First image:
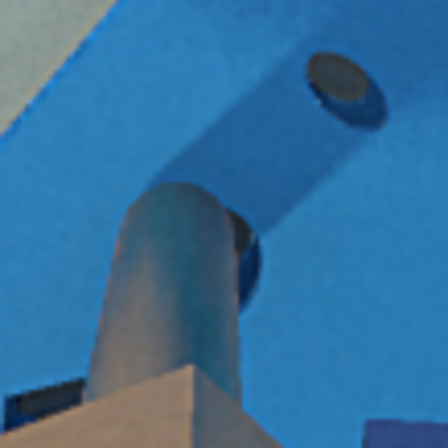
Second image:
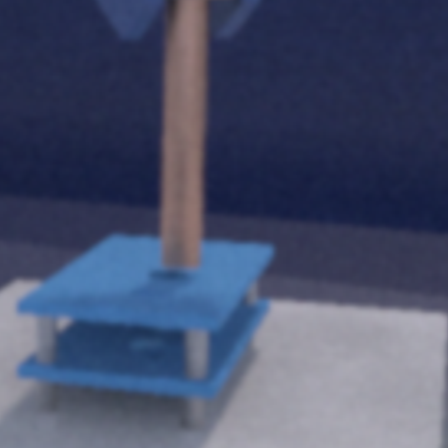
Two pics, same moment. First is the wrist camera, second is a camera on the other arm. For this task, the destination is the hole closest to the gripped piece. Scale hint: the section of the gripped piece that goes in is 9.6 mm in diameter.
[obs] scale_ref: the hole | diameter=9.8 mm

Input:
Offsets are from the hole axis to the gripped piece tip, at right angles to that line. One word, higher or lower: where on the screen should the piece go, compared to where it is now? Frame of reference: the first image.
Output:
lower
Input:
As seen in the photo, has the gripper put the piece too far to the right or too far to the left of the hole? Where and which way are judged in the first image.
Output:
It has put it too far to the left.
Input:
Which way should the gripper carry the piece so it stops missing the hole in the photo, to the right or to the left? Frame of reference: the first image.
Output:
It should carry it to the right.
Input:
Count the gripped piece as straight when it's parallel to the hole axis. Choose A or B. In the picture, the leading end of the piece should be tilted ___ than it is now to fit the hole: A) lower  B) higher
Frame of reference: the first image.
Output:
A
